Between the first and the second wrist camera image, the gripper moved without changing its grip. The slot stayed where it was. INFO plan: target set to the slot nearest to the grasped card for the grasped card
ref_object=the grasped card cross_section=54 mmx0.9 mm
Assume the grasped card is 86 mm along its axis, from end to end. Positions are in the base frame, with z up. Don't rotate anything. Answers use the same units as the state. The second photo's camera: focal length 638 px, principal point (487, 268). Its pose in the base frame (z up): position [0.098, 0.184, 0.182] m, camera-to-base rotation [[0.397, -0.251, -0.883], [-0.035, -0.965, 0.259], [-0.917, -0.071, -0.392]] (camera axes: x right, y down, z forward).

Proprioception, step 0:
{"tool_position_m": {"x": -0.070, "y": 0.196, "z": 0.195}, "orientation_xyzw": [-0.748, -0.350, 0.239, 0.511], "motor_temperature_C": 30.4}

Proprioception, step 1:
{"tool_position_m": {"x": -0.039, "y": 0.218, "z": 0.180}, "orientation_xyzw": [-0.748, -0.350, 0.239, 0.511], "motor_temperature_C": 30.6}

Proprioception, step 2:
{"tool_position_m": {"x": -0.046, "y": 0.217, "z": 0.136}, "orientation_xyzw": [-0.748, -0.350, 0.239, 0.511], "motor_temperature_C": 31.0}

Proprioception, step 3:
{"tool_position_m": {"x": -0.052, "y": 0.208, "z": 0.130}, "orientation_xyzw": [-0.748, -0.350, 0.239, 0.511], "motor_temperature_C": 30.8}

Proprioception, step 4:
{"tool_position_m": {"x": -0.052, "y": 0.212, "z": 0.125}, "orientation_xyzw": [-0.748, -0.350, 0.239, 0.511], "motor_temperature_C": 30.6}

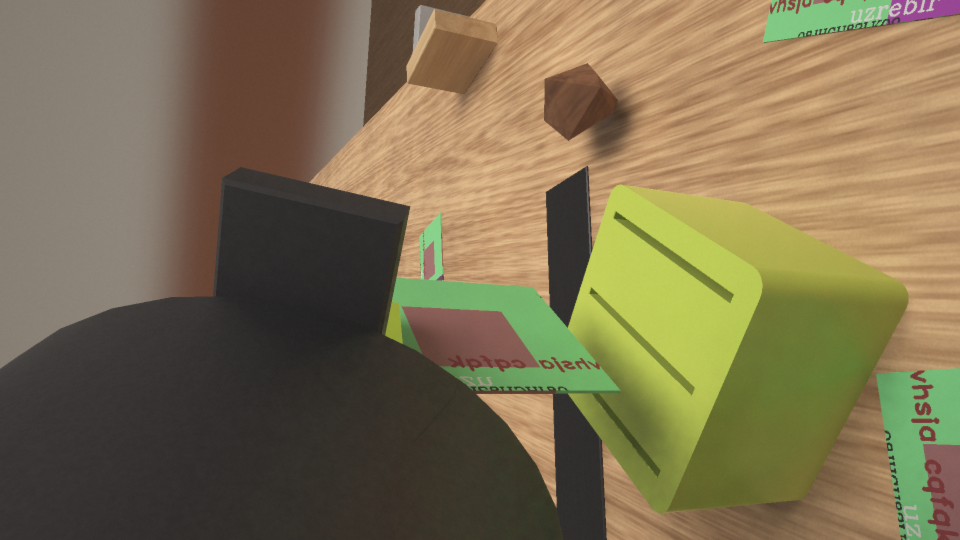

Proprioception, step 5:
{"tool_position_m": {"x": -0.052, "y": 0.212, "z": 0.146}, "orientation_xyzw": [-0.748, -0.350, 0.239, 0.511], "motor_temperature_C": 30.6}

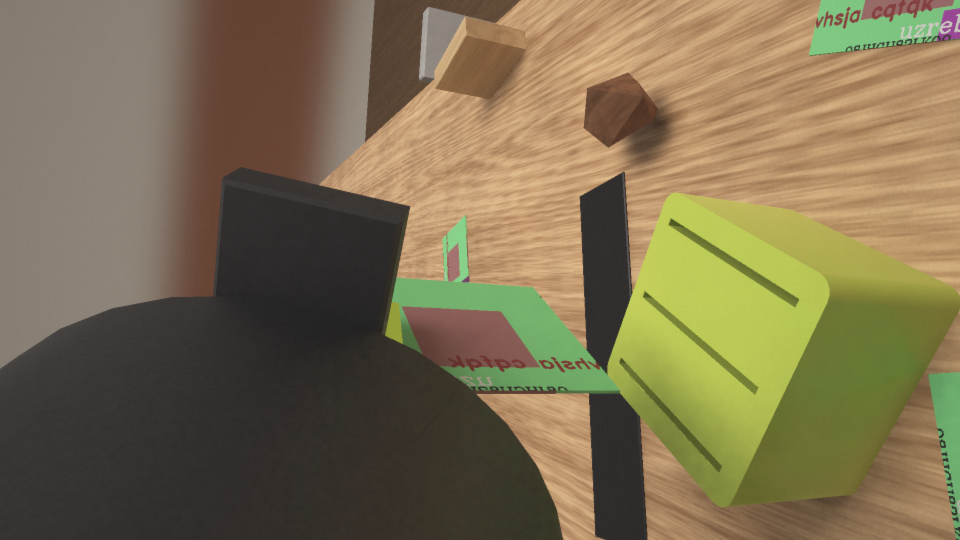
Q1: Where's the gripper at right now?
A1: {"x": -0.052, "y": 0.212, "z": 0.146}
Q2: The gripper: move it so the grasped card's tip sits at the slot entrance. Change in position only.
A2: {"x": -0.001, "y": 0.000, "z": -0.042}
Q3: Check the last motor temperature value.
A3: 30.6 C
